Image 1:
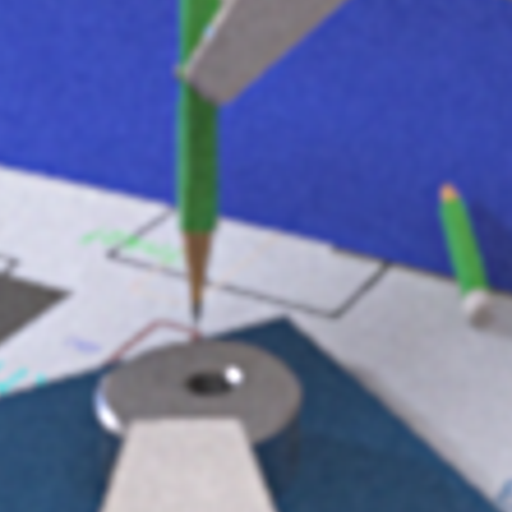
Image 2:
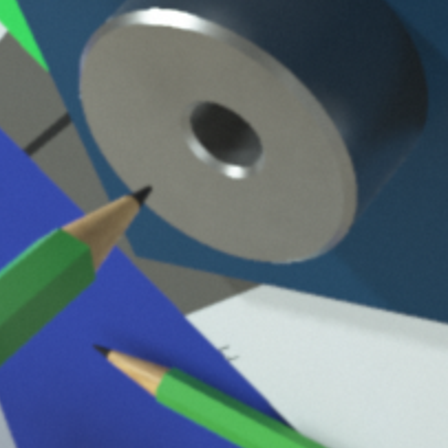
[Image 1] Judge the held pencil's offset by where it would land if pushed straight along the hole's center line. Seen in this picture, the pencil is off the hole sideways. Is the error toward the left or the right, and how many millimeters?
Toward the left, 3 mm

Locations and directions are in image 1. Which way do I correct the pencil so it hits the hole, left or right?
right

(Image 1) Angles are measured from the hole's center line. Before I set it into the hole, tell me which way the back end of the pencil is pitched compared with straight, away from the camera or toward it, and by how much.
Away from the camera by 18°

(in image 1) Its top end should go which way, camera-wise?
Toward the camera.

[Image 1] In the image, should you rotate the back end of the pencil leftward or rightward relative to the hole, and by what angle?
Leftward, 3°

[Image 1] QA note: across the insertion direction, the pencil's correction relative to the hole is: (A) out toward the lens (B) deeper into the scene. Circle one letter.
A
